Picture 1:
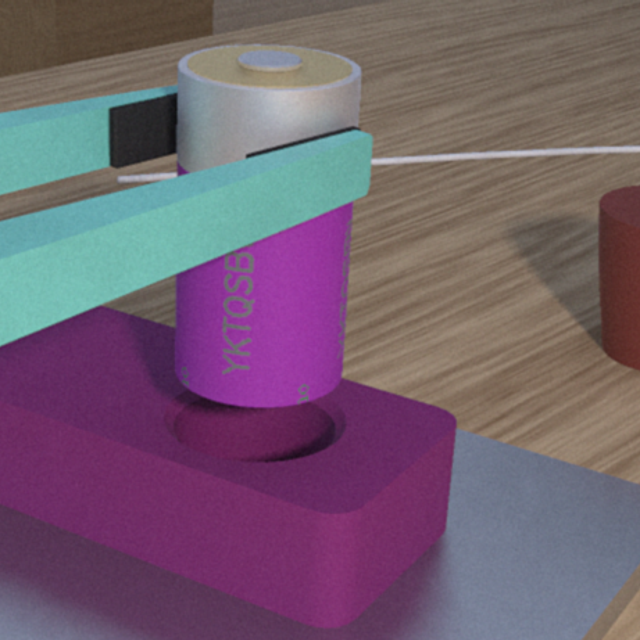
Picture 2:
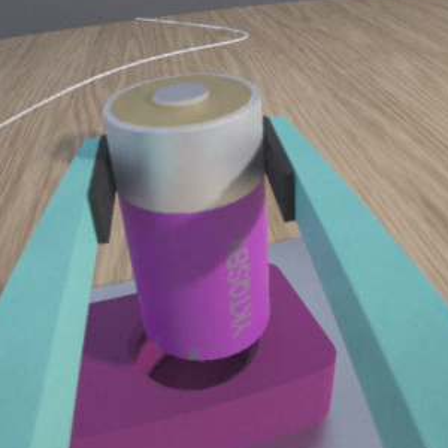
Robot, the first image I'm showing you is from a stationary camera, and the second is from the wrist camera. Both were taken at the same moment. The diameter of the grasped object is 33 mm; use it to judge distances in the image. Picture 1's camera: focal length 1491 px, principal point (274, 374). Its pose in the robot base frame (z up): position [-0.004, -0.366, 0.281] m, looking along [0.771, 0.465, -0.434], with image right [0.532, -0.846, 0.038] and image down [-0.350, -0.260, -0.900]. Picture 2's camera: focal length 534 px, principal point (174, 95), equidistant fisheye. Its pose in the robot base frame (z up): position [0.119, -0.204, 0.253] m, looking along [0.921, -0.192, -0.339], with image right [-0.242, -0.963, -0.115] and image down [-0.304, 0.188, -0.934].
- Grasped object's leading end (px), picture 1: (258, 371)
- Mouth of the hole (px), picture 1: (255, 417)
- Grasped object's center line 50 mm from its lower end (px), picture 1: (267, 124)
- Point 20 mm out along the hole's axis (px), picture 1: (258, 328)
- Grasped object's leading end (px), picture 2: (206, 315)
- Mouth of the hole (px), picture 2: (192, 340)
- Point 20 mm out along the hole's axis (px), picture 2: (185, 289)
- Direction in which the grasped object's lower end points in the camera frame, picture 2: [0.11, 0.93, 0.34]
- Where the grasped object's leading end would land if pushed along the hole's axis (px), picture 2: (210, 349)
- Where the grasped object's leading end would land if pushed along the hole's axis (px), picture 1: (256, 432)

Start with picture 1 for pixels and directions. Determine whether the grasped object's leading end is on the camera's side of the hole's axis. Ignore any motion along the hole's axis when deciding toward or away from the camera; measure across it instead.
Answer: Yes

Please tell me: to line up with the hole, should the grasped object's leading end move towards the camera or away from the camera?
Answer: Away

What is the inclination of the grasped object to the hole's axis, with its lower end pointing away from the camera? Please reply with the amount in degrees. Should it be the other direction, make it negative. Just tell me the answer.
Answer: 0

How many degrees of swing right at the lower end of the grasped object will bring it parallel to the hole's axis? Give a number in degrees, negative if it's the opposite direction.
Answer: 0

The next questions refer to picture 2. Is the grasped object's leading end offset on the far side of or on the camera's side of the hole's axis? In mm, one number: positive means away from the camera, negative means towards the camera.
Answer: -4.3

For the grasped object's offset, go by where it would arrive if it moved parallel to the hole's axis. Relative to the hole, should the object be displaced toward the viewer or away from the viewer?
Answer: Away from the viewer
